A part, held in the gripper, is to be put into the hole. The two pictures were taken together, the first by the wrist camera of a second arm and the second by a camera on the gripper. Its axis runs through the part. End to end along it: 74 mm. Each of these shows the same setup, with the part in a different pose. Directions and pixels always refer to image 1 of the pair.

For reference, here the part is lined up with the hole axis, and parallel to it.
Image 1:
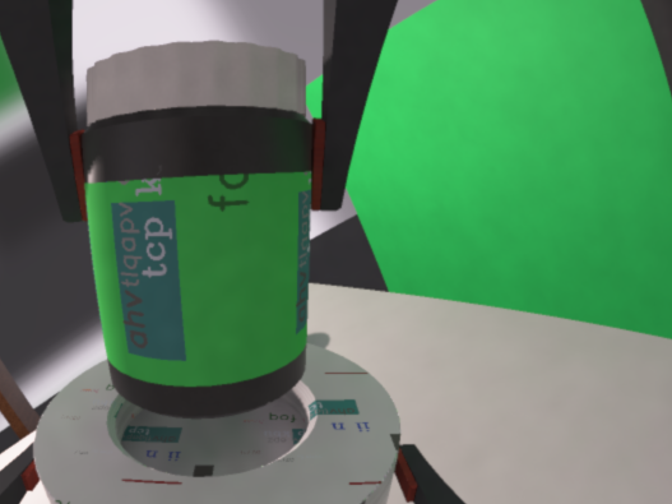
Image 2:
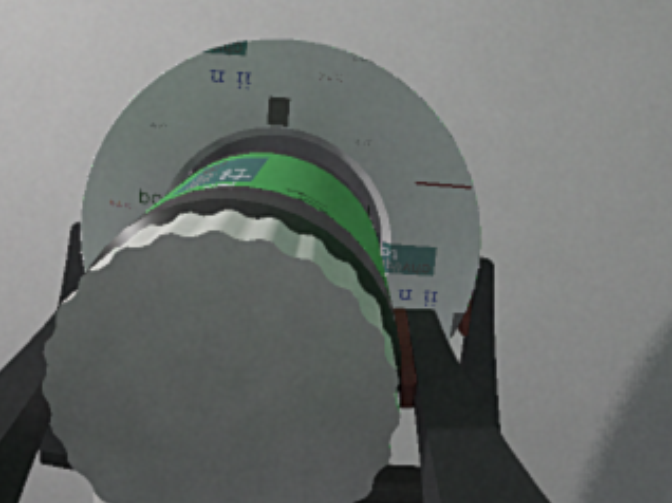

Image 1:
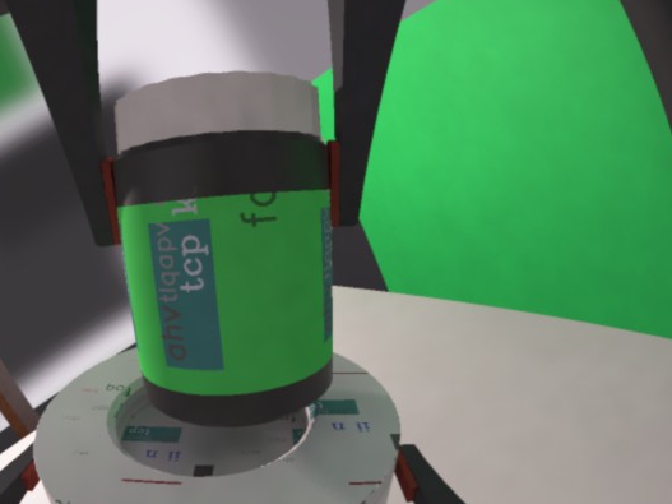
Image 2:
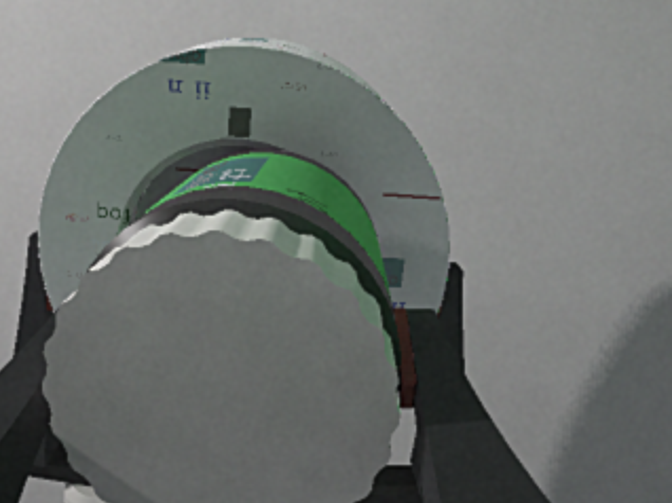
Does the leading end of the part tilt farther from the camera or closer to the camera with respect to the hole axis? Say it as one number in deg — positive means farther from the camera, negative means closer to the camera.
-4.6

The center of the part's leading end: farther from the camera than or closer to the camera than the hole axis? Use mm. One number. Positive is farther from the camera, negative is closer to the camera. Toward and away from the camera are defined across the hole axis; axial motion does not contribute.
1.9
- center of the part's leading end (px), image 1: (239, 382)

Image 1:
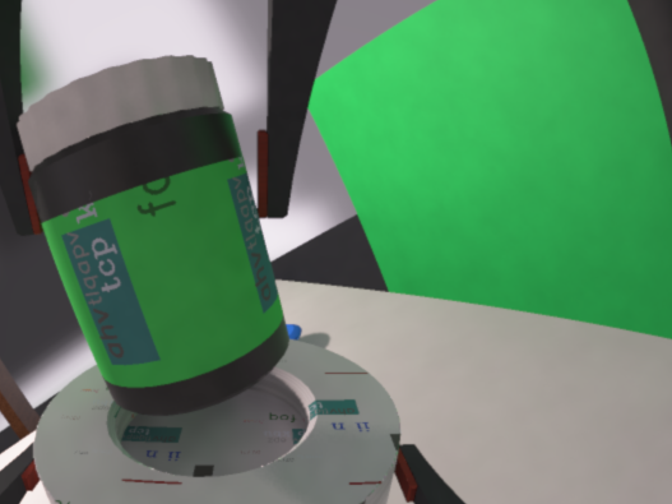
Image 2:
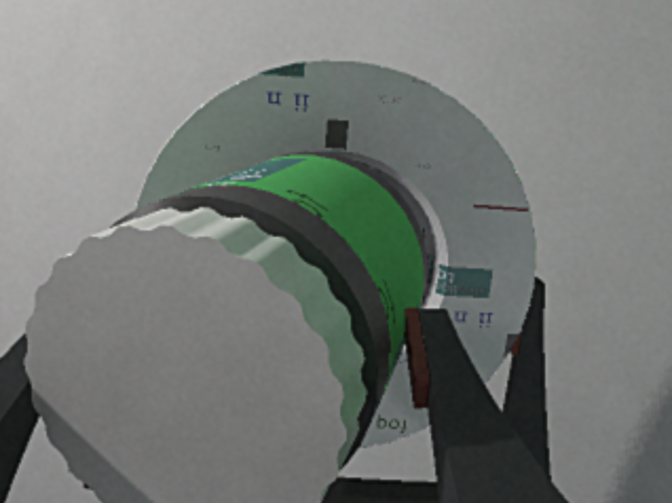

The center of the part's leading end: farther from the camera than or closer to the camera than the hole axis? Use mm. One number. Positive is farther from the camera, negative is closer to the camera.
5.0
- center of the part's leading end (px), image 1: (200, 364)

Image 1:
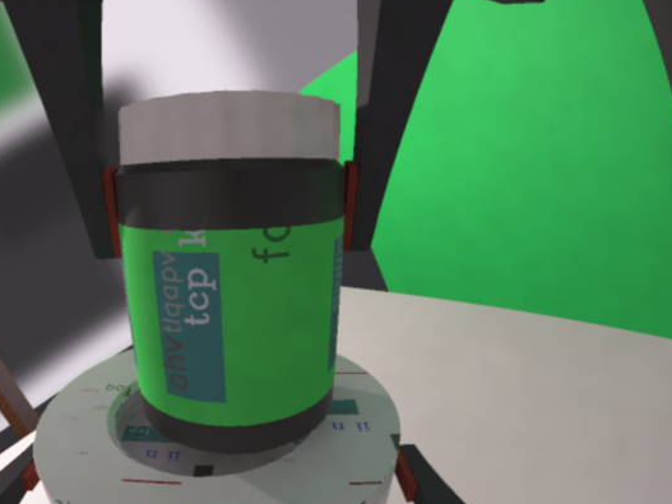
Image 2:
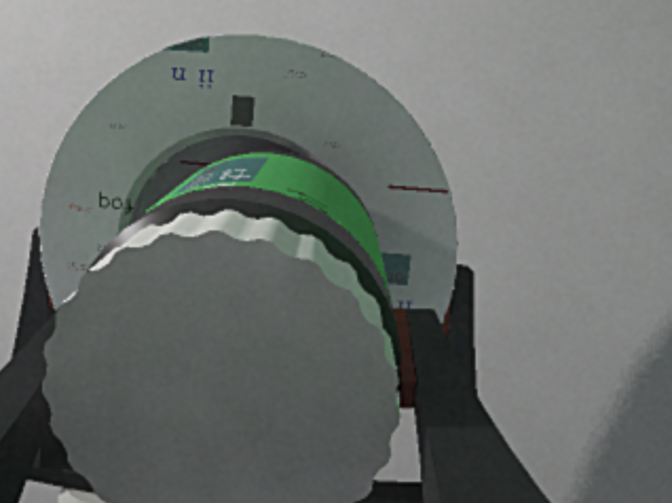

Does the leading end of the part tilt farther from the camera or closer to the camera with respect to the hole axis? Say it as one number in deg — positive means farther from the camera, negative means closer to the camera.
0.0

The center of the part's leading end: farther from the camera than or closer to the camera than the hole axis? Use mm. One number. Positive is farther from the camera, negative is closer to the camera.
-1.1
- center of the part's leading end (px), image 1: (237, 399)

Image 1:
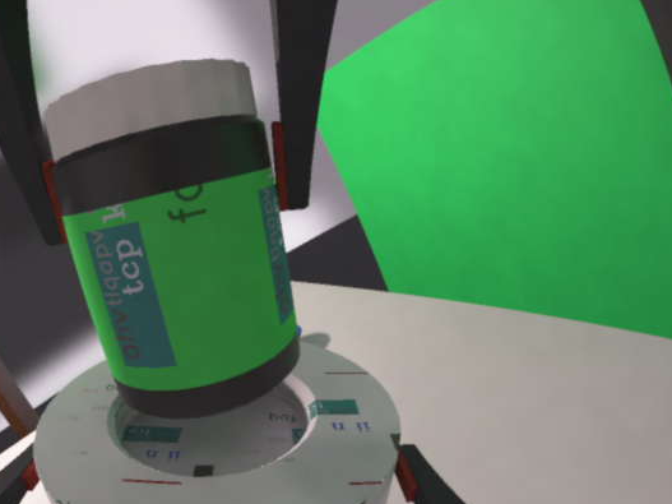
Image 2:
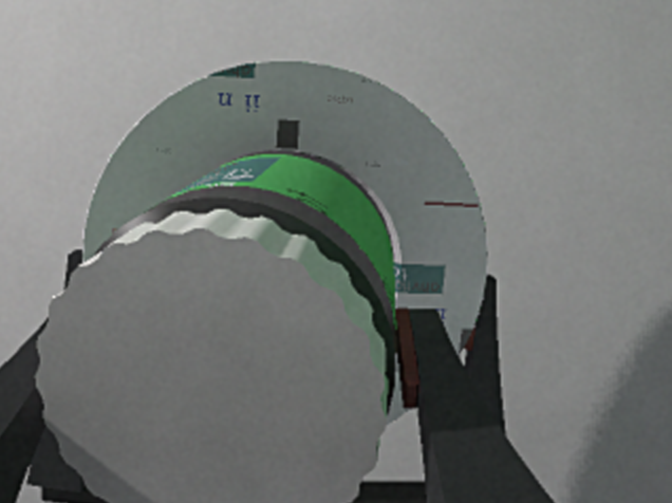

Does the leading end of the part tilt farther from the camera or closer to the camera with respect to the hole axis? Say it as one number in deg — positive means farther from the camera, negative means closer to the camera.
0.0

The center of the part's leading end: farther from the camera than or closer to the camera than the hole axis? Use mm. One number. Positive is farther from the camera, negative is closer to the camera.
4.9
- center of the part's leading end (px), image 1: (209, 367)
